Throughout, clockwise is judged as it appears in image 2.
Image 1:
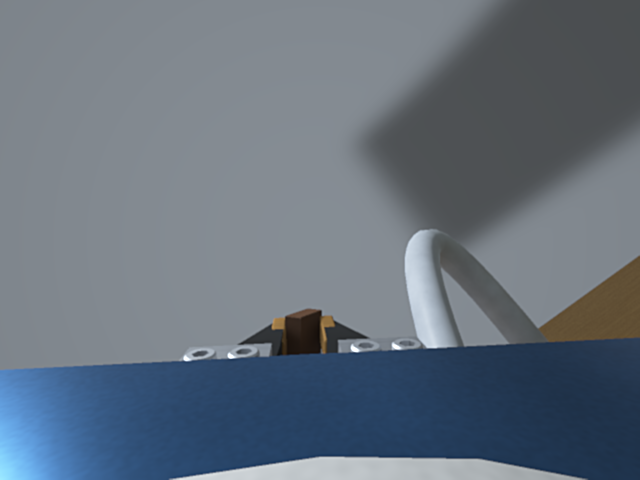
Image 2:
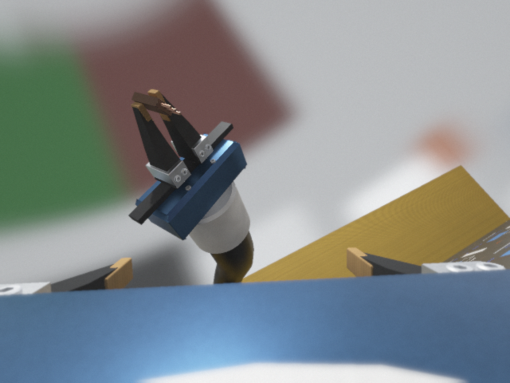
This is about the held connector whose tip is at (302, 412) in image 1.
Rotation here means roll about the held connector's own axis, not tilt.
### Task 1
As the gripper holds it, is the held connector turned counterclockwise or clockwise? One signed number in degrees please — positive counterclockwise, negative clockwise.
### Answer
+29
